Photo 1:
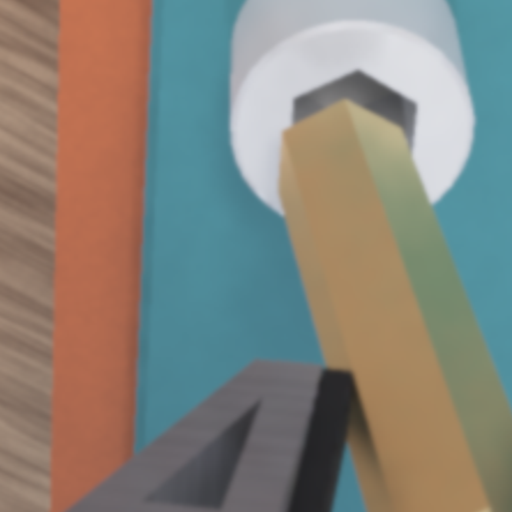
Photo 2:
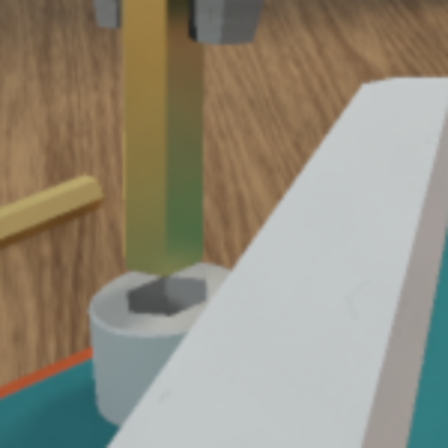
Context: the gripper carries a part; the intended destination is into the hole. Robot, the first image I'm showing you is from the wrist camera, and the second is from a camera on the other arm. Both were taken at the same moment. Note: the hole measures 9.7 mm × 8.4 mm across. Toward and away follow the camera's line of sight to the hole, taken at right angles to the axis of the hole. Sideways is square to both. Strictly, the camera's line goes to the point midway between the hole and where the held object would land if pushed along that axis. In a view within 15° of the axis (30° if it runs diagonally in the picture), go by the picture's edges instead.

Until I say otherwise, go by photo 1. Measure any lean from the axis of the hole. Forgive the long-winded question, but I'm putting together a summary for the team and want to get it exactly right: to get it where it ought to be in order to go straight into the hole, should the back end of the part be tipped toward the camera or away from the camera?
Toward
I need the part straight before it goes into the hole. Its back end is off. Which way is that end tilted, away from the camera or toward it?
Away from the camera.
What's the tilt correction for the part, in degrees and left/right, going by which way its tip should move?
7° right
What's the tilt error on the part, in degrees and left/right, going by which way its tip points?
7° left
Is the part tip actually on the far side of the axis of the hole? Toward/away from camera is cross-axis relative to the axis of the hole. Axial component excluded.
No
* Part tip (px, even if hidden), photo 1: (337,155)
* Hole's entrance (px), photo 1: (353,132)
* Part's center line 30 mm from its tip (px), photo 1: (432,438)
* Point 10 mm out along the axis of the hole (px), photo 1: (360,209)
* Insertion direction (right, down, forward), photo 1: [-0.07, -0.45, 0.89]
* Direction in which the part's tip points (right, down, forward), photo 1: [-0.20, -0.46, 0.87]
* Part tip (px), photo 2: (162,257)
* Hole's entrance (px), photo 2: (168,295)
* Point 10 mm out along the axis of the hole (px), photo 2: (161,214)
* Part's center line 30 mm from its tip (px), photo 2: (162,16)
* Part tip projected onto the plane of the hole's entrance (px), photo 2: (165,290)
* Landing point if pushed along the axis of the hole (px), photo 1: (335,125)
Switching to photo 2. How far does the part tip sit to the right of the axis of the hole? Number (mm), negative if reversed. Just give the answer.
0
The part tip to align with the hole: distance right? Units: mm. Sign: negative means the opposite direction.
0
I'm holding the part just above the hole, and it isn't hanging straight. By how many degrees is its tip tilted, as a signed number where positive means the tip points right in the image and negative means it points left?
-4°
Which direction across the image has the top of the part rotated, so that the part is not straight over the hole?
Right
